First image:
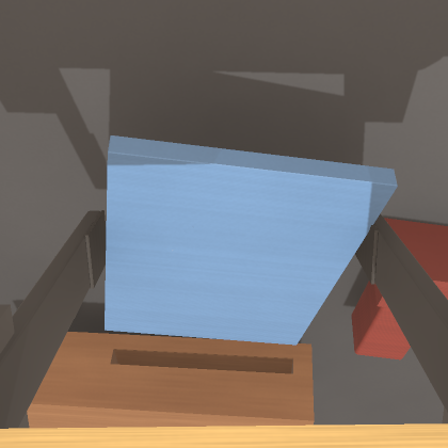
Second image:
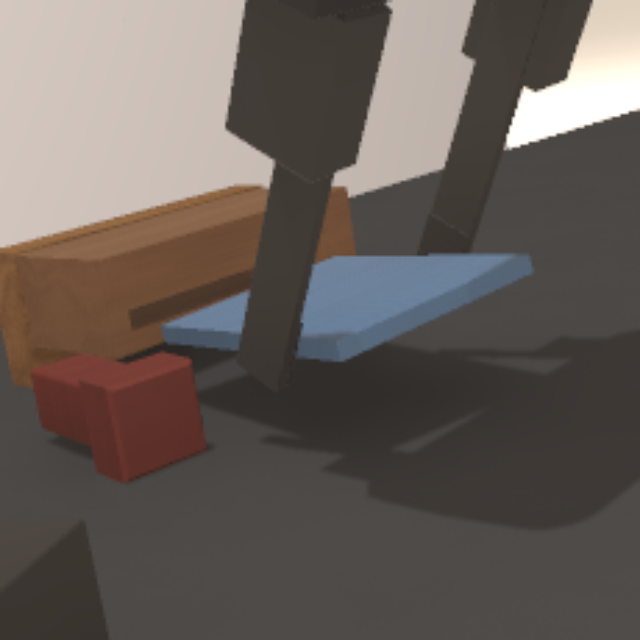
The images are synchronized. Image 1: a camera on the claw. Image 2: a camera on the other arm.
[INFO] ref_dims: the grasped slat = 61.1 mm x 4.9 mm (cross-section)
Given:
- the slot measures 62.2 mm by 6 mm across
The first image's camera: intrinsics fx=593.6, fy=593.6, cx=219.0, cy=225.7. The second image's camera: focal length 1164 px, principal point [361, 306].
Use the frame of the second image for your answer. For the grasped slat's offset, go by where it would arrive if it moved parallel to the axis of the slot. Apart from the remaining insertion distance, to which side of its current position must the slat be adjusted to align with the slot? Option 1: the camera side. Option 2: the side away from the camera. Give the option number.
2
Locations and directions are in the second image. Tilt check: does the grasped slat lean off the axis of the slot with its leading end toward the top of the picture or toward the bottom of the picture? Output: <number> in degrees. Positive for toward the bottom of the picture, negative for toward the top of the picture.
+1
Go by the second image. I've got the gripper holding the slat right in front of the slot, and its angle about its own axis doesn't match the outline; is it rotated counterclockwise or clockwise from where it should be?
It's rotated 4° counterclockwise from where it should be.
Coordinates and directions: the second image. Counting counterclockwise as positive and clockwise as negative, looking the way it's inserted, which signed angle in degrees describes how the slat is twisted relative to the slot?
4°
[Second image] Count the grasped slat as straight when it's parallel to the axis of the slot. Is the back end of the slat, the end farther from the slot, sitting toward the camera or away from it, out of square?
Toward the camera
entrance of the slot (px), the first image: [201, 361]
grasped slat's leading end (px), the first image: [202, 331]
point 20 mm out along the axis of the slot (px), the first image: [198, 329]
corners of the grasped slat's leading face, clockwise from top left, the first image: [106, 316], [295, 331], [296, 345], [104, 330]
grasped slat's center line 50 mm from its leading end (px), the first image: [230, 243]
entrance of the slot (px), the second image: [212, 291]
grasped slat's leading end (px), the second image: [254, 297]
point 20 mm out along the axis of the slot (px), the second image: [259, 295]
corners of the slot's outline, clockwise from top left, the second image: [128, 310], [283, 257], [286, 275], [132, 331]
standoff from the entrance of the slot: 19 mm
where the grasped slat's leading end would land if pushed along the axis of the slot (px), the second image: [209, 294]
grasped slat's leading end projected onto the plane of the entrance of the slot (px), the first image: [205, 360]
